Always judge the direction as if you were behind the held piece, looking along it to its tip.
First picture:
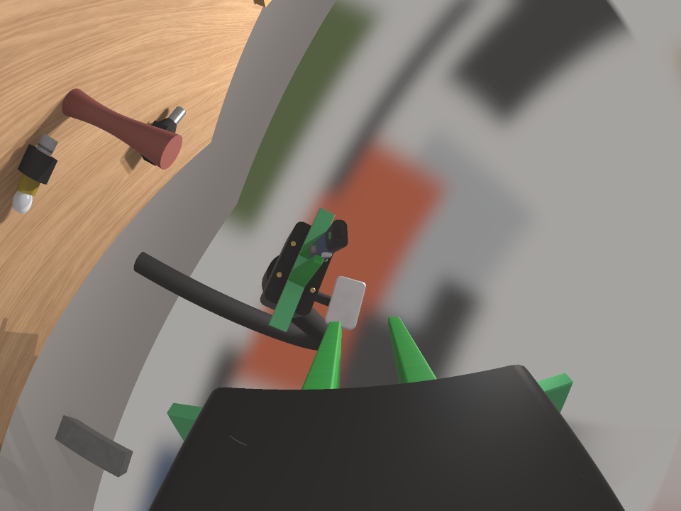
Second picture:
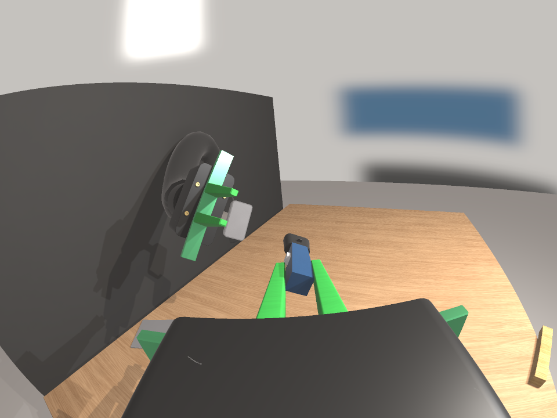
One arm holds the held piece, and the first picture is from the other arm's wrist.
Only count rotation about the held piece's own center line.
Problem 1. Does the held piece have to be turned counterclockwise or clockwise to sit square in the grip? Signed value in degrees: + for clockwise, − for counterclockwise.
-23.7
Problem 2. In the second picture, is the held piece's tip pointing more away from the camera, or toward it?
Away
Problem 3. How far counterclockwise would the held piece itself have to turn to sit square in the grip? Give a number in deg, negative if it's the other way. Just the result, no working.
23.7
